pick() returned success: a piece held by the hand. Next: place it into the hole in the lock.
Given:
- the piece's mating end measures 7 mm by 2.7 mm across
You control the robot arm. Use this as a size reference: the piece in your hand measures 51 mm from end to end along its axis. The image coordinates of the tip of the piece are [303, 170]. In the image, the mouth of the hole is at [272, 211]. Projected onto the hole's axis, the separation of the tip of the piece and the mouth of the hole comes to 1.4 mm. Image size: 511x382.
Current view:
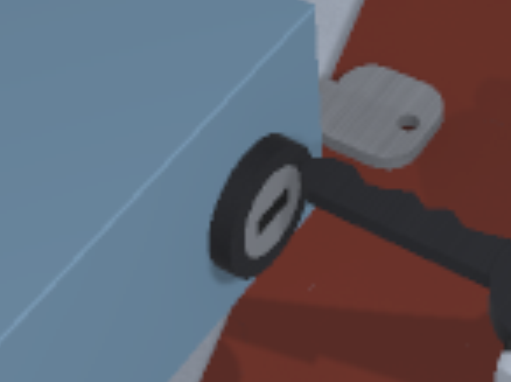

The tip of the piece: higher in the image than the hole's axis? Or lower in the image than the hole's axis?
Higher
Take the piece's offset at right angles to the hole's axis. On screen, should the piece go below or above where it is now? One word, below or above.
below
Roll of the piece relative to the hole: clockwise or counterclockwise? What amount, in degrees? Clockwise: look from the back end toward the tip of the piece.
Unclear from this view: somewhere between 10° clockwise and 21° counterclockwise. I'd look again from closer, or from another side.
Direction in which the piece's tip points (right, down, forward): [-0.83, -0.33, 0.45]
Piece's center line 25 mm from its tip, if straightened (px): [470, 248]
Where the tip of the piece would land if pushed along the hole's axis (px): [294, 165]
